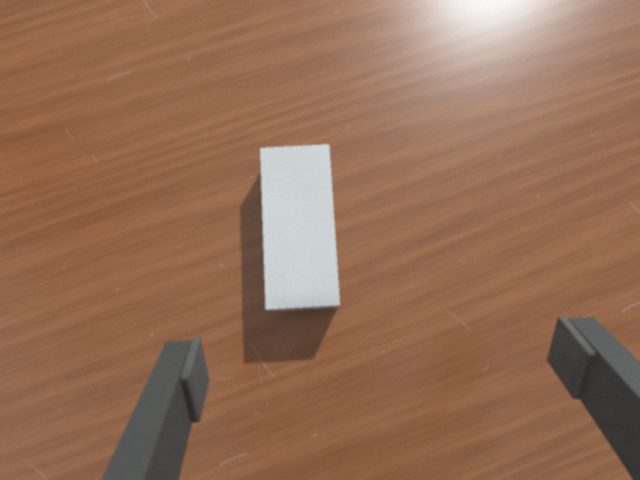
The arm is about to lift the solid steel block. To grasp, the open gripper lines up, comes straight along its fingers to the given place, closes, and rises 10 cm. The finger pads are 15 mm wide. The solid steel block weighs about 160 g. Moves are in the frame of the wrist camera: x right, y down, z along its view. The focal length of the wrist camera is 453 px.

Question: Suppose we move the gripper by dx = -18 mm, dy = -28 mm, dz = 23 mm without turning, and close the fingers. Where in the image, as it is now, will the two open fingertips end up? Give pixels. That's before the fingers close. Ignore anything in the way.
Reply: [168, 249] and [457, 233]

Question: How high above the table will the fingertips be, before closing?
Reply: 26 mm

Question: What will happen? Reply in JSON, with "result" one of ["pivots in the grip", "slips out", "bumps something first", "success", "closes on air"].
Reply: {"result": "closes on air"}

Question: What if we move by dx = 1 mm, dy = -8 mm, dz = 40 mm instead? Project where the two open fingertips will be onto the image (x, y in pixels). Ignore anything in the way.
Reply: [238, 304] and [496, 289]

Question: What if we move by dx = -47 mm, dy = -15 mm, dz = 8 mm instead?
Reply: [45, 298] and [369, 279]

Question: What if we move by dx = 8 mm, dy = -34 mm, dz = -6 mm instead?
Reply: [230, 226] and [592, 206]
